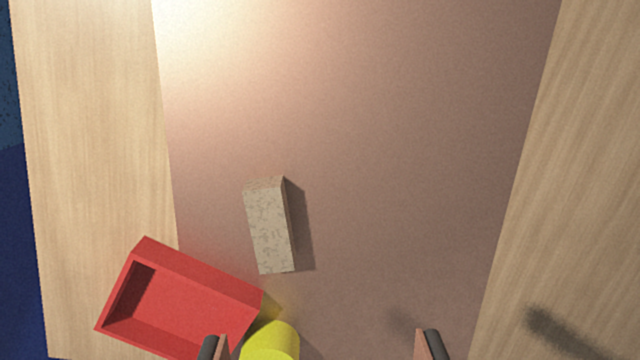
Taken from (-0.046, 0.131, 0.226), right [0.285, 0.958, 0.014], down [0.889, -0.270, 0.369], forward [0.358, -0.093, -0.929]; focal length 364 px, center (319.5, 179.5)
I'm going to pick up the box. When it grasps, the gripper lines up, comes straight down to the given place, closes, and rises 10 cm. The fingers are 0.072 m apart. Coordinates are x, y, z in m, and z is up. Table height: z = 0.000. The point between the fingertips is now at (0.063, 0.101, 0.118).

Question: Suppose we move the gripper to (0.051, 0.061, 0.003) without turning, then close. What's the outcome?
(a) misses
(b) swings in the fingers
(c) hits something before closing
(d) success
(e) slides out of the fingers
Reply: d

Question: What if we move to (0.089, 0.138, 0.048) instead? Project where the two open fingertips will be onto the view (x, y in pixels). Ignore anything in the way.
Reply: (331, 272) and (454, 268)

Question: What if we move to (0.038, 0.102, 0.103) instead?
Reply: (218, 274) and (397, 270)

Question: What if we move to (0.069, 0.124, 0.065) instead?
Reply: (297, 266) and (434, 262)
